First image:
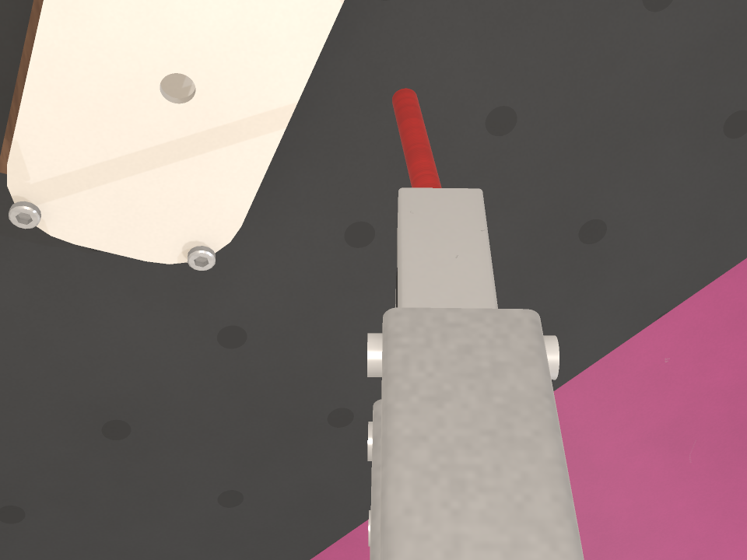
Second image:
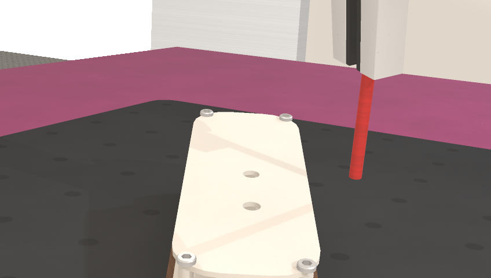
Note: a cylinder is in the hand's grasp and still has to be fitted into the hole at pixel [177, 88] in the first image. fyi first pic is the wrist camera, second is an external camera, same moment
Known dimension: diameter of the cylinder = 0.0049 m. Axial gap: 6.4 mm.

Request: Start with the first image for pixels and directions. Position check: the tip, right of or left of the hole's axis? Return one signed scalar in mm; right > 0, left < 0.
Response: +42.9
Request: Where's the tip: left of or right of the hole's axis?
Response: Right
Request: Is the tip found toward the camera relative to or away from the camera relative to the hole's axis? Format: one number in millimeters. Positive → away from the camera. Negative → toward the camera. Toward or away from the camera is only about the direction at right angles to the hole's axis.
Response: +1.7
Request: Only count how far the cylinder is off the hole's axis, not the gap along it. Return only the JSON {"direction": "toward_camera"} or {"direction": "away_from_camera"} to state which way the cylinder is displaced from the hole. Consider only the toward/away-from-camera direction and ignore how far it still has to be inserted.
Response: {"direction": "away_from_camera"}
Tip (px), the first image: (404, 99)
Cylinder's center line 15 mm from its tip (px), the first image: (416, 145)
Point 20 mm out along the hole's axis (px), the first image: (172, 150)
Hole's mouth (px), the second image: (251, 206)
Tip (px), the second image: (355, 176)
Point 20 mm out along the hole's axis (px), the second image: (255, 156)
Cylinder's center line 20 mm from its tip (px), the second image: (361, 128)
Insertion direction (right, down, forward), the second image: [-0.06, 0.92, 0.38]
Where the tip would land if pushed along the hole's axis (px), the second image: (353, 191)
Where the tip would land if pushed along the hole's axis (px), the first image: (400, 81)
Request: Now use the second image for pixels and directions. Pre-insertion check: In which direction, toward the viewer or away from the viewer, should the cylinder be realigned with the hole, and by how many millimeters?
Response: Toward the viewer, 21.3 mm
